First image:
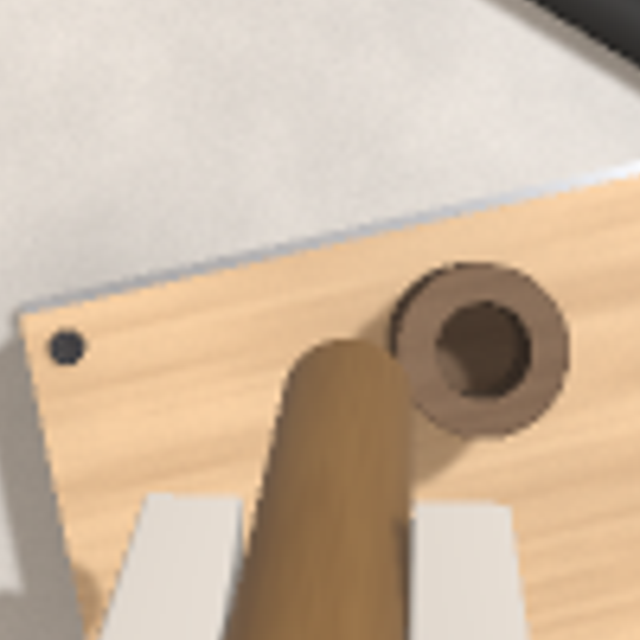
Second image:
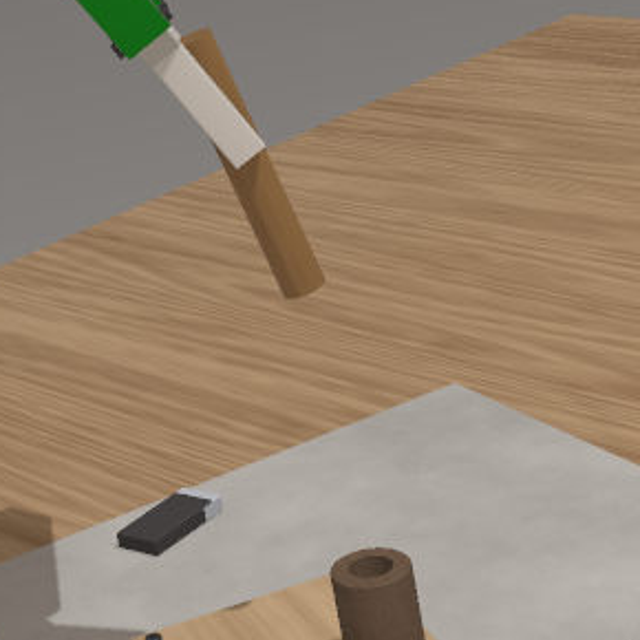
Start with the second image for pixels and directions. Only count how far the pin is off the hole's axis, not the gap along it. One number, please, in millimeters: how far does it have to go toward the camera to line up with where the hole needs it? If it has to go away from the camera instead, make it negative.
+18.4 mm

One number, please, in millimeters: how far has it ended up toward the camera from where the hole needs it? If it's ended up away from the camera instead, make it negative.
-18.4 mm

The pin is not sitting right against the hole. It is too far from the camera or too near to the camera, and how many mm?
Too far from the camera, by 18.4 mm.

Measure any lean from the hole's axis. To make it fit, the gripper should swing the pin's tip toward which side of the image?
Left

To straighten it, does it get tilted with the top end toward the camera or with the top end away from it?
Top toward

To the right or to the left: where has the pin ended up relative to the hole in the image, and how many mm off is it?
To the left, 3.9 mm

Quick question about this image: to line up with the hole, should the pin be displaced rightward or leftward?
It should be displaced rightward.

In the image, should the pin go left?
No
